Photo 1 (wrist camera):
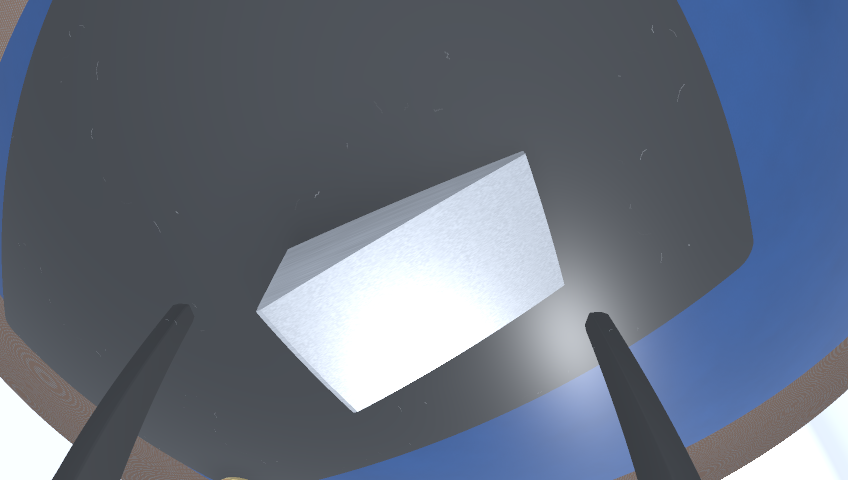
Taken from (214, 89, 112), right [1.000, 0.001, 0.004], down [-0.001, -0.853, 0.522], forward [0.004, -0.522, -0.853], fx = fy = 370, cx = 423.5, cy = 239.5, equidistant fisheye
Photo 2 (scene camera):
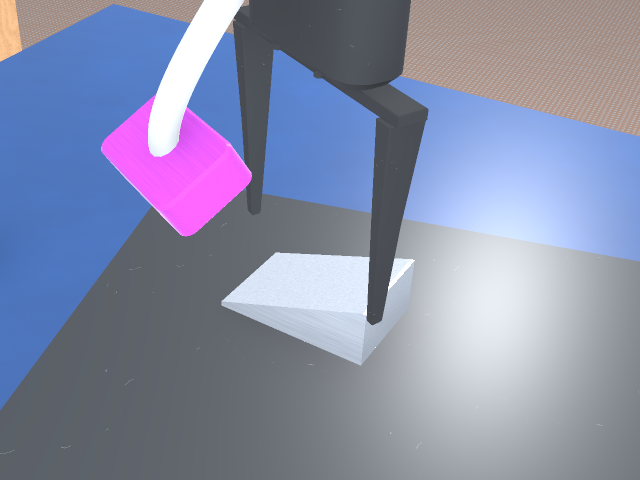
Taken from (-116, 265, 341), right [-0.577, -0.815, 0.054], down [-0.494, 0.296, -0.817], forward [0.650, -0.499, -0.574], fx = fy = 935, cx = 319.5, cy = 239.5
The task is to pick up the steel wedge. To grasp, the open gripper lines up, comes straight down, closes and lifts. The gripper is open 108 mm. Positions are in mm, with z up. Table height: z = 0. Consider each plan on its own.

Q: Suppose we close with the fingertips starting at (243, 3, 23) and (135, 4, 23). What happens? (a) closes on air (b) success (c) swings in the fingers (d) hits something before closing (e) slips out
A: e

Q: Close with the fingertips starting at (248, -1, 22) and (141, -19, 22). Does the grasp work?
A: No
